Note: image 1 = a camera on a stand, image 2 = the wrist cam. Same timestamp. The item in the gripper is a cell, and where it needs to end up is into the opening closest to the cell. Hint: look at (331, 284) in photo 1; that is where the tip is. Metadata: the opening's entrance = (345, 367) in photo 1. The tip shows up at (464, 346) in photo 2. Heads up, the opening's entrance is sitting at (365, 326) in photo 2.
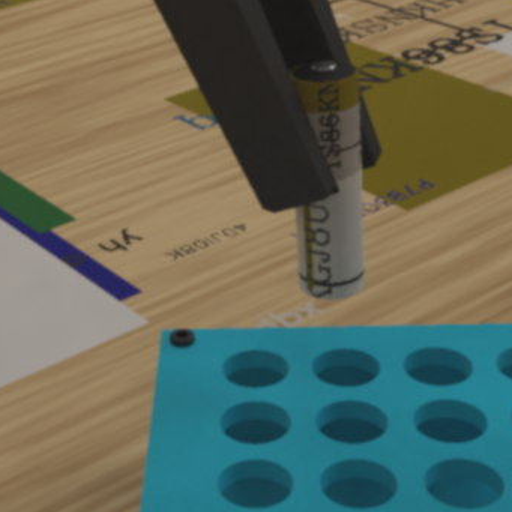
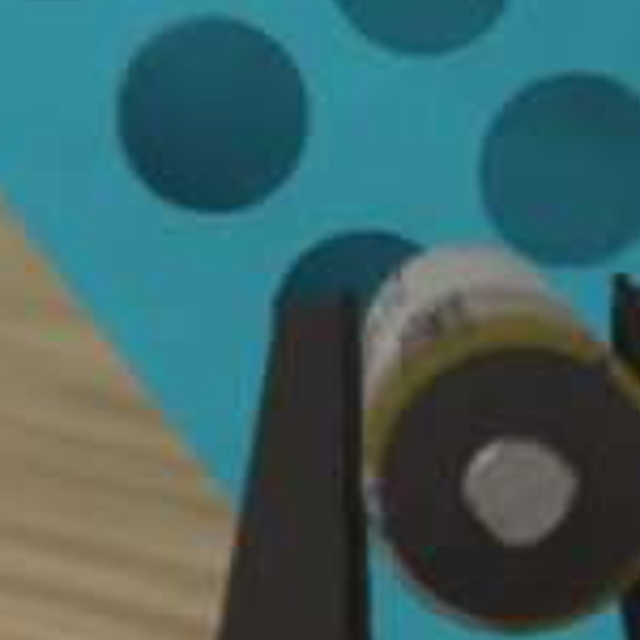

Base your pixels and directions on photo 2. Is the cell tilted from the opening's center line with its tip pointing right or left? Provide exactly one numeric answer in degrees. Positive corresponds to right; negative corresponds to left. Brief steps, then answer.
Tip at (464, 346)
50 mm back along its center line: (518, 486)
If it were straight, that would be at (532, 437)
The difference has a component of 12.1 px left
At about 22.05 px/mm, that's 12.1 / 22.05 = 0.5 mm
Its tail end leans asin(0.5 / 50) = 1° that way, so its tip points right
Answer: 1

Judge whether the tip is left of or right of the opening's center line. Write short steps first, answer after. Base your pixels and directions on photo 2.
Tip at (464, 346), opening at (365, 326)
Gap along the axis ≈ 25.8 mm
Pushed straight in, it lands at (444, 321)
Its miss has a component of 78.8 px right
Scale that way ≈ 12.1 px/mm
Offset = 78.8 / 12.1 = 6.5 mm
Answer: right

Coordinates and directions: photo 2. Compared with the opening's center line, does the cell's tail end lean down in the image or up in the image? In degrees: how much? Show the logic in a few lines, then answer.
Tip at (464, 346)
50 mm back along its center line: (518, 486)
If it were straight, that would be at (532, 437)
The difference has a component of 49.9 px down in the image
At about 21.85 px/mm, that's 49.9 / 21.85 = 2.3 mm
Its tail end leans asin(2.3 / 50) = 3° that way, so its tip points up in the image
Answer: down, 3°

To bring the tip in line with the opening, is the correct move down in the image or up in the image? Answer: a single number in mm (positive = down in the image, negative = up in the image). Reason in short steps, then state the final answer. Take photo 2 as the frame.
Tip at (464, 346), opening at (365, 326)
Gap along the axis ≈ 25.8 mm
Pushed straight in, it lands at (444, 321)
Its miss has a component of 5.2 px up in the image
Scale that way ≈ 12.16 px/mm
Offset = 5.2 / 12.16 = 0.4 mm
Answer: 0.4
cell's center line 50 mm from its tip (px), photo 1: (323, 70)
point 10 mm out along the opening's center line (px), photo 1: (346, 331)
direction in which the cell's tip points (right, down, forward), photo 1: [0.11, 0.89, 0.44]
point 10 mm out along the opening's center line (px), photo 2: (367, 335)
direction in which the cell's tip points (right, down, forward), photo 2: [0.02, -0.24, 0.97]
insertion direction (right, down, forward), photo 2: [0.01, -0.19, 0.98]
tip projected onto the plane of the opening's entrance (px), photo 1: (331, 380)

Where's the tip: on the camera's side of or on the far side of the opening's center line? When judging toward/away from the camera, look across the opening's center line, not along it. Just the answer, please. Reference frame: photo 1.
camera's side
